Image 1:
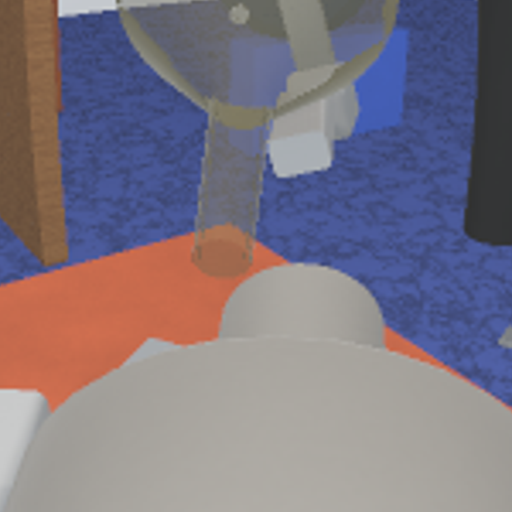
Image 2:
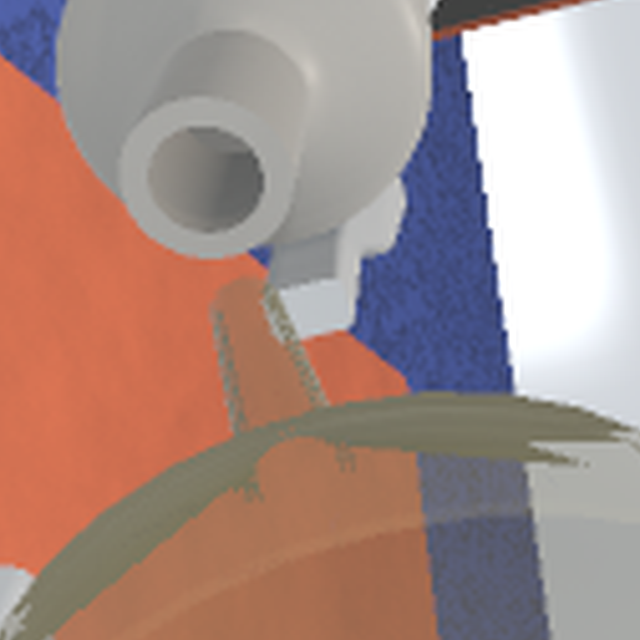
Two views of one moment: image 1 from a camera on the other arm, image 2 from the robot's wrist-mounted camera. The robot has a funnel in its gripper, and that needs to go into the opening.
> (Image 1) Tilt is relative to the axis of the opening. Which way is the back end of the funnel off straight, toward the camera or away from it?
Toward the camera, by 14°.

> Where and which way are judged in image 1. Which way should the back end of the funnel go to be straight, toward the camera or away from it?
Away from the camera, by 14°.

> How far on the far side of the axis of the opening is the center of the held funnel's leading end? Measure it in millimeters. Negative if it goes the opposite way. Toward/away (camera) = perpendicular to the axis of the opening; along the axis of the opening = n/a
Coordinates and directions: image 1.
-0.8

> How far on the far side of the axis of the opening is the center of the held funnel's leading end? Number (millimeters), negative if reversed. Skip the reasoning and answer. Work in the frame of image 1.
-0.8

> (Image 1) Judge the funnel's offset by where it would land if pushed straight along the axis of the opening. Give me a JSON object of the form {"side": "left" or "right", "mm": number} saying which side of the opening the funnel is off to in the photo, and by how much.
{"side": "left", "mm": 10.9}

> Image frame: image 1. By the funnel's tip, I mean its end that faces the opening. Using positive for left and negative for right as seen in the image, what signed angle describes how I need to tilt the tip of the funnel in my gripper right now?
3°
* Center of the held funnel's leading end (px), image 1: [222, 259]
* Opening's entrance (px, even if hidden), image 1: [302, 330]
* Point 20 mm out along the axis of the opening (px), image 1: [307, 238]
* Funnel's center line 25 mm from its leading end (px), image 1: [237, 132]
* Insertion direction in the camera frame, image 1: [0.00, 0.54, -0.84]
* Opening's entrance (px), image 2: [205, 180]
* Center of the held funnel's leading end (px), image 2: [246, 310]
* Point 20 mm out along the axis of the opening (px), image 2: [175, 270]
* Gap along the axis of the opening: 11.1 mm
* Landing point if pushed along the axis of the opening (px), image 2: [257, 258]
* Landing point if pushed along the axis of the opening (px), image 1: [211, 313]
